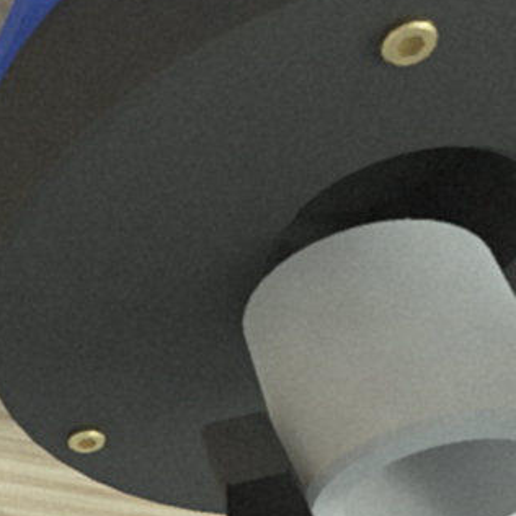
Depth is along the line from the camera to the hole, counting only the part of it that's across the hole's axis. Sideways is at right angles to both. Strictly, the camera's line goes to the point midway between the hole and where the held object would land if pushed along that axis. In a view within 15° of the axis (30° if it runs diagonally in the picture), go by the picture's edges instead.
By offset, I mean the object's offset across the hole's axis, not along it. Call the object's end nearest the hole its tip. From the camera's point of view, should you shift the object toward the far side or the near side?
The near side
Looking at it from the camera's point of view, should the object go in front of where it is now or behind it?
front
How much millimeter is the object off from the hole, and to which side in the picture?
6.8 mm to the left
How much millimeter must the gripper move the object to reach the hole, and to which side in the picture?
6.8 mm to the right
